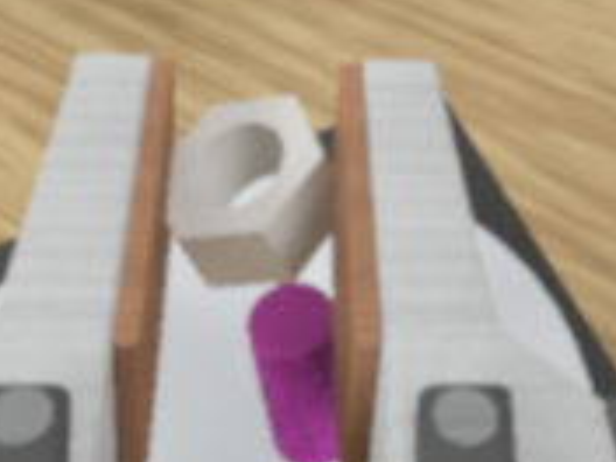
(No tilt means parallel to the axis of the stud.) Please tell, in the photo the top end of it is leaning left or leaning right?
left

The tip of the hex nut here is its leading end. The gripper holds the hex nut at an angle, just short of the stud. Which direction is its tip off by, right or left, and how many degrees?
Right, 14 degrees

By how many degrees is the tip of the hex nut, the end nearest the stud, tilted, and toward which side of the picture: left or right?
14° to the right
